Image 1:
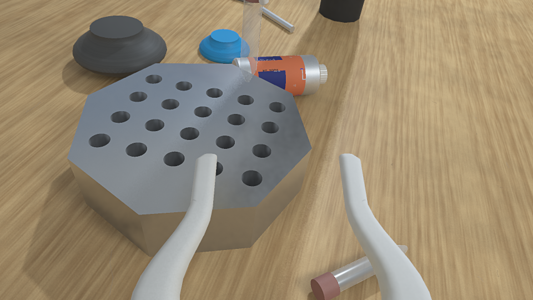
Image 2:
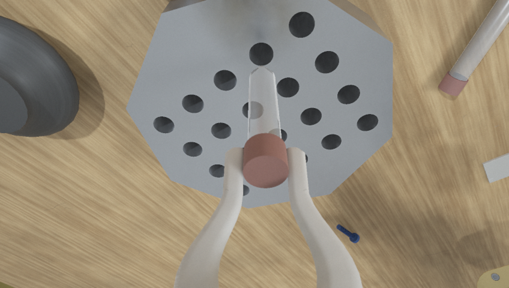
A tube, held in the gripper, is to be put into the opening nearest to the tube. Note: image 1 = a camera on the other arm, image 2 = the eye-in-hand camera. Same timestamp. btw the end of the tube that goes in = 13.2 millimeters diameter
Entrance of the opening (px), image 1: (245, 99)
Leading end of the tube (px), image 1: (247, 81)
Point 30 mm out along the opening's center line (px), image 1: (247, 68)
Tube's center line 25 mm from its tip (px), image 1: (249, 53)
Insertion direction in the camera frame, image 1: [-0.10, 0.71, 0.69]
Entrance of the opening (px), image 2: (261, 54)
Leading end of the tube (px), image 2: (261, 68)
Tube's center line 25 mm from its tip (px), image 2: (262, 92)
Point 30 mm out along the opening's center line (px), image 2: (262, 79)
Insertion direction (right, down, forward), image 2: [0.00, -0.64, 0.77]
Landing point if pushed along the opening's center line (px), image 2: (261, 53)
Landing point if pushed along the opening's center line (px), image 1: (245, 99)

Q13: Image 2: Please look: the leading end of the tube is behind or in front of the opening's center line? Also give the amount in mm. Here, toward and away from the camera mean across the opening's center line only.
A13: 0 mm
